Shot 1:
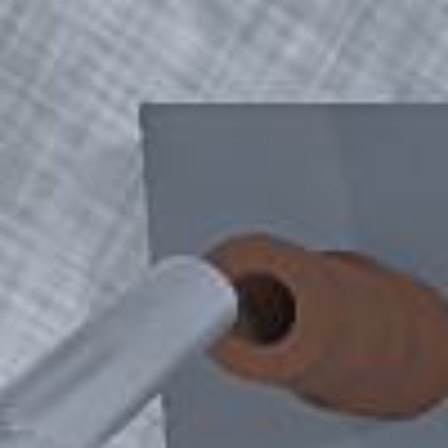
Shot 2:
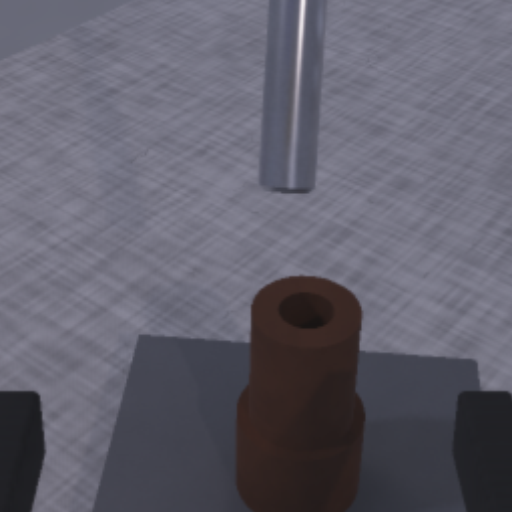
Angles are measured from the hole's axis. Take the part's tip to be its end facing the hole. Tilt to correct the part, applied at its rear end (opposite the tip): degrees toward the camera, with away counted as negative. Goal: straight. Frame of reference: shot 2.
30°
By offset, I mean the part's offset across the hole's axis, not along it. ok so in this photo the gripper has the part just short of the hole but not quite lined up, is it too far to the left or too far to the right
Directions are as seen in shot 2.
too far to the left
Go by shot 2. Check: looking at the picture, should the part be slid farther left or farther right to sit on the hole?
Farther right
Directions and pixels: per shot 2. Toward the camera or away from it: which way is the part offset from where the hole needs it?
Away
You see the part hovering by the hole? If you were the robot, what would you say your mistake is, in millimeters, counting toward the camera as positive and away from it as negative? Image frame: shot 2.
-1.5 mm
